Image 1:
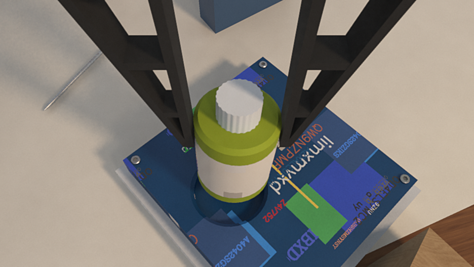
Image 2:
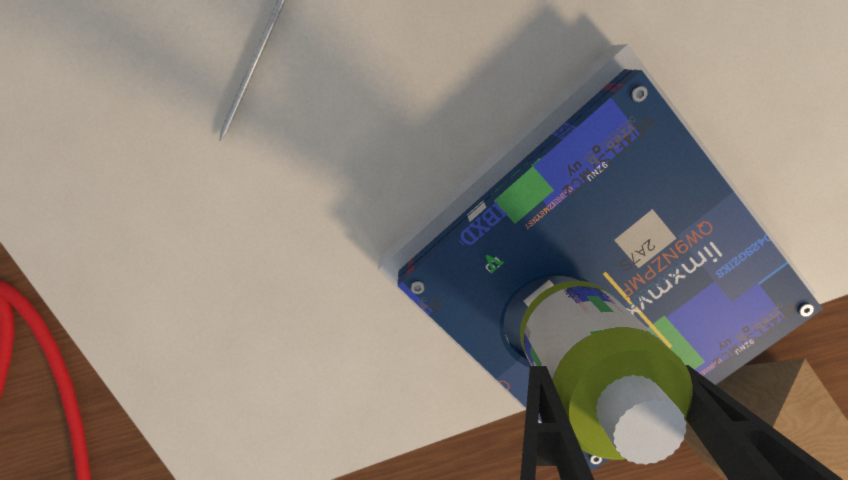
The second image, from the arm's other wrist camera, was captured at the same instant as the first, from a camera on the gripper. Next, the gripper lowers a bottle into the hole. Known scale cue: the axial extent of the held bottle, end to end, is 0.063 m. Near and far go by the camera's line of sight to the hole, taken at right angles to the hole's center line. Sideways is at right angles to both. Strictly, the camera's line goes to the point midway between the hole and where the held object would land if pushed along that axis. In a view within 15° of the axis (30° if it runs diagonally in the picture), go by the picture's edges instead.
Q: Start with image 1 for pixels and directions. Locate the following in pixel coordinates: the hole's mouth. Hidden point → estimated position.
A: [229, 188]

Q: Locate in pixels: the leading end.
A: [233, 170]

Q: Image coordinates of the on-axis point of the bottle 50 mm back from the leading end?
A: [238, 116]

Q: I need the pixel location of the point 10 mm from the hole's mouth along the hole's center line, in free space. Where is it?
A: [229, 181]

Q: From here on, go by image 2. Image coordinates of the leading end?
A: [569, 327]

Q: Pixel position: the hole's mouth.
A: [554, 323]

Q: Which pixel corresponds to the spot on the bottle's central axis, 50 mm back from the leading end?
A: [628, 403]

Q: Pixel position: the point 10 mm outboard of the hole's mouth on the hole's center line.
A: [561, 336]

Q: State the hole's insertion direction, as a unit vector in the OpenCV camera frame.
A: [-0.02, -0.33, 0.94]

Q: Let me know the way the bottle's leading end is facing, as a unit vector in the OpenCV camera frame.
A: [-0.06, -0.27, 0.96]

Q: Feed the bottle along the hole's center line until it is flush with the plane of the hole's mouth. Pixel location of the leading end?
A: [560, 312]

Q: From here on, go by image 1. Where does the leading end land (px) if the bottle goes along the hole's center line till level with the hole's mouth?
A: [233, 179]

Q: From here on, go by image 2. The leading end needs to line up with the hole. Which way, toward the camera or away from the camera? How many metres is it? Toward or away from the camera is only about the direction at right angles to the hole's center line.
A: Away, 0.003 m

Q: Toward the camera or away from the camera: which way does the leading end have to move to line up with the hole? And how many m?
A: Away, 0.003 m

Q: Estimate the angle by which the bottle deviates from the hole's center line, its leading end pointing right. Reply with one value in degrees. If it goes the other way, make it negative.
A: -3.8

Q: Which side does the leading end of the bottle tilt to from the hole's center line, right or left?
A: Left

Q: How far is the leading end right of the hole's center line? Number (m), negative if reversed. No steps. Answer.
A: +0.004

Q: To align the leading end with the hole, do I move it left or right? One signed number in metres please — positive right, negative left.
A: -0.004

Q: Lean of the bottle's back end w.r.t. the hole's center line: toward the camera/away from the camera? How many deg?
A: Toward, 1.9°
